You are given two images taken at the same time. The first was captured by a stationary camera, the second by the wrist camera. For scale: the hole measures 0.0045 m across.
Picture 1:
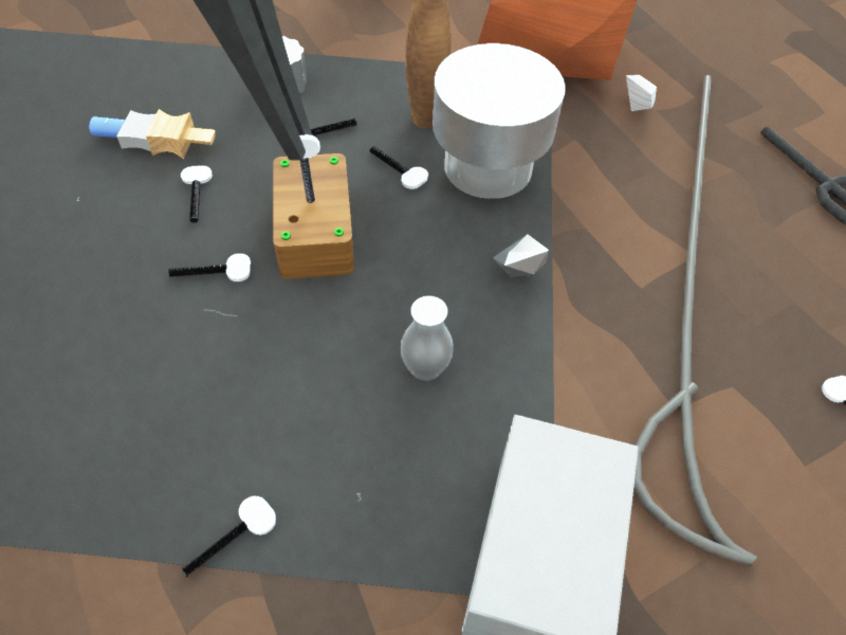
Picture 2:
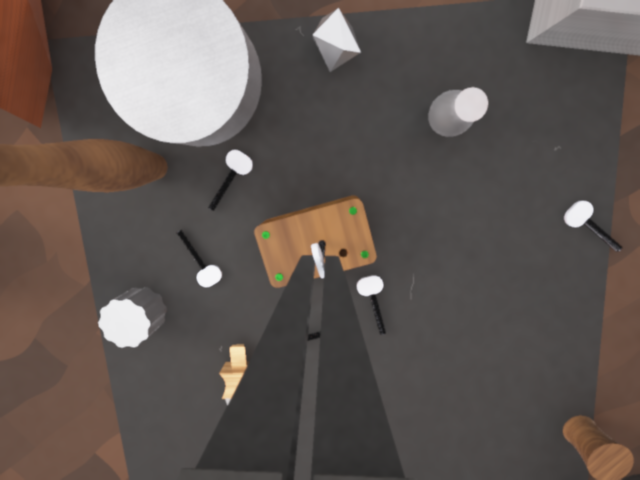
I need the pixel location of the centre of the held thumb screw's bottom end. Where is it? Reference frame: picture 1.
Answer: (310, 200)

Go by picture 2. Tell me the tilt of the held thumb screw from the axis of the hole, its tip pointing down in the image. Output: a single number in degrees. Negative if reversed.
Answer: -2

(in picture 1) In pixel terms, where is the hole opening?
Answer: (293, 218)

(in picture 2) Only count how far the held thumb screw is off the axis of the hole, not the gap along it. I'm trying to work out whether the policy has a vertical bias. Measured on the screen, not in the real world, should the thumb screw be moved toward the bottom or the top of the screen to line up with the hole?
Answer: Bottom

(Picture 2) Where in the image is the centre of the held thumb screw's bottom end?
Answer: (322, 243)

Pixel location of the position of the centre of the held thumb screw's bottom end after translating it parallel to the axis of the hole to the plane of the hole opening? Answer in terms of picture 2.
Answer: (322, 242)

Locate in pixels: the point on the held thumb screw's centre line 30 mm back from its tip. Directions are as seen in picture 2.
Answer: (319, 260)

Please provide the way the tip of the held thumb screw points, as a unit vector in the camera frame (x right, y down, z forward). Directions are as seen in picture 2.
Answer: [0.04, -0.22, 0.97]

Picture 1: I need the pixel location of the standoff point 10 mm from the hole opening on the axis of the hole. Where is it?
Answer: (290, 202)

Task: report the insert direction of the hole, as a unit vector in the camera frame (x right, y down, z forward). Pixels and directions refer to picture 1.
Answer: [-0.03, 0.58, 0.81]

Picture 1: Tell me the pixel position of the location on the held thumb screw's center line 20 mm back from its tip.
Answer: (305, 166)

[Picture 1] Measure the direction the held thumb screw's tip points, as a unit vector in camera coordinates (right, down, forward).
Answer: [0.00, 0.58, 0.81]

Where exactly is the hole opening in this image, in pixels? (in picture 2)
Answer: (343, 253)

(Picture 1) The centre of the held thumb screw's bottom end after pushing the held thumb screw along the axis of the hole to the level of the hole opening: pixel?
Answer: (311, 203)

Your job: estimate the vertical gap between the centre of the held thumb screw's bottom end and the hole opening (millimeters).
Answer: 2 mm

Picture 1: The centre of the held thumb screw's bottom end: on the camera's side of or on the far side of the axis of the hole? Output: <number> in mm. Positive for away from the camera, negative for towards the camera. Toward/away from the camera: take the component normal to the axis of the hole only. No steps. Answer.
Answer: +8

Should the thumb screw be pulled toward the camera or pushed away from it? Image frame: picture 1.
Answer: pulled
